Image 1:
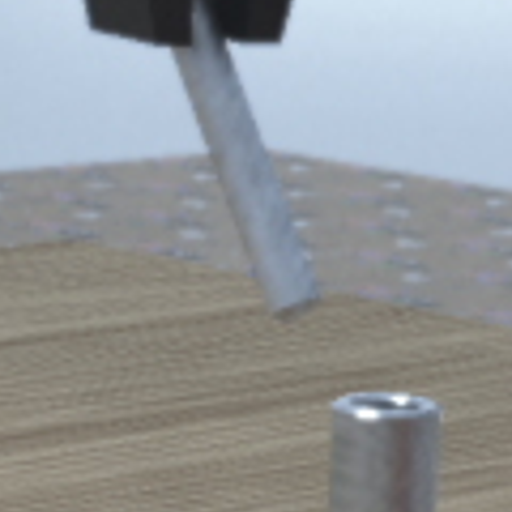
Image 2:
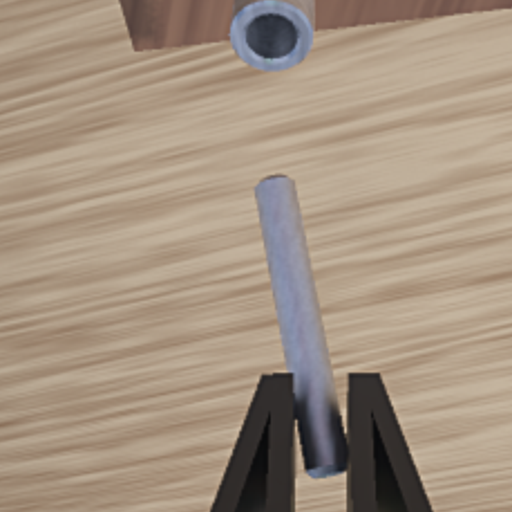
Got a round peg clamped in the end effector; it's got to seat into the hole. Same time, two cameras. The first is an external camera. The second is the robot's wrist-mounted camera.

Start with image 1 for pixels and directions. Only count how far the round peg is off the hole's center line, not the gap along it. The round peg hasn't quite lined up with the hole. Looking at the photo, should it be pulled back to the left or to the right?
It should be pulled back to the right.
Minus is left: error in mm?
-8 mm
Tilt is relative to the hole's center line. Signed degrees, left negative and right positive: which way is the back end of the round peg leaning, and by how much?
-23°
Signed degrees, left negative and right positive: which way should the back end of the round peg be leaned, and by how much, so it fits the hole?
+23°
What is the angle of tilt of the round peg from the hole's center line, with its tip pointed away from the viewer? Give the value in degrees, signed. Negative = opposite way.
-19
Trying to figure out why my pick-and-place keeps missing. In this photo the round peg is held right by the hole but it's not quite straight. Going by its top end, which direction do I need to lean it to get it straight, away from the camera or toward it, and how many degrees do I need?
Toward the camera, 19°
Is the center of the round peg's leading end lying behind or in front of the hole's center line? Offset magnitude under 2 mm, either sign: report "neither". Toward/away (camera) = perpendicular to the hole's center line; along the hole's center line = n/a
Behind
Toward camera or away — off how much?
15 mm away from the camera.
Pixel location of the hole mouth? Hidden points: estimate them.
(386, 402)
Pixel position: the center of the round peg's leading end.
(297, 315)
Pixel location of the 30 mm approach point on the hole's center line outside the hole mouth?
(402, 59)
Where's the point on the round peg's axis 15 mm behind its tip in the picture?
(241, 163)
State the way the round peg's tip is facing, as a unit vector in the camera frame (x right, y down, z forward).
[0.34, 0.93, -0.14]
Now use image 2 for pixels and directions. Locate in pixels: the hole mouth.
(271, 38)
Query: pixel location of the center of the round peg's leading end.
(273, 180)
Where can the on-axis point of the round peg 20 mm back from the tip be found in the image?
(304, 341)
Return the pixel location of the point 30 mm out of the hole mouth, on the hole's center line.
(260, 218)
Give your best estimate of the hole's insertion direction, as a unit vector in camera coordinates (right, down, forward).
[-0.01, -0.64, 0.76]
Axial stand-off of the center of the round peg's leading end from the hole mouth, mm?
5 mm
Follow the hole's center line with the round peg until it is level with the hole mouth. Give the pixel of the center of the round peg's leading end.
(274, 155)
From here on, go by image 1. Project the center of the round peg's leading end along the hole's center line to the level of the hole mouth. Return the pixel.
(295, 367)
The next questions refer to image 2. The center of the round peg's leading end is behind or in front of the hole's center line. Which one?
Behind
